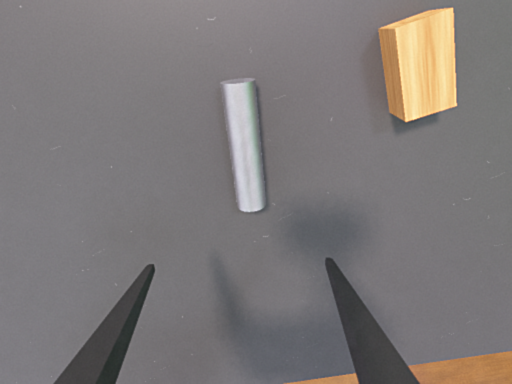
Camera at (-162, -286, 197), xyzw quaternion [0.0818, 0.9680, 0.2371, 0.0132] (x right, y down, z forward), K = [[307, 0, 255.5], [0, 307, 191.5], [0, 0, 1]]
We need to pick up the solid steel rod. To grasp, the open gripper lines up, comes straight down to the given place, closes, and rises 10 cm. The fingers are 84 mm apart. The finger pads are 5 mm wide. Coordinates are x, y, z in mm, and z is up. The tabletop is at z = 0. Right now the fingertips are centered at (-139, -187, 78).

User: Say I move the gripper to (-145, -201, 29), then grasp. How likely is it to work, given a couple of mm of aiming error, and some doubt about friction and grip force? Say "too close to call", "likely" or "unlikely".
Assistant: unlikely

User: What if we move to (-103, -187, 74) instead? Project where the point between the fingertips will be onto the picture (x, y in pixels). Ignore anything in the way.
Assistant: (172, 266)

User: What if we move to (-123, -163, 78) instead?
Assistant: (219, 303)

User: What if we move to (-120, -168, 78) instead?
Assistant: (212, 296)

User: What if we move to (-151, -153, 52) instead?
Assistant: (271, 274)
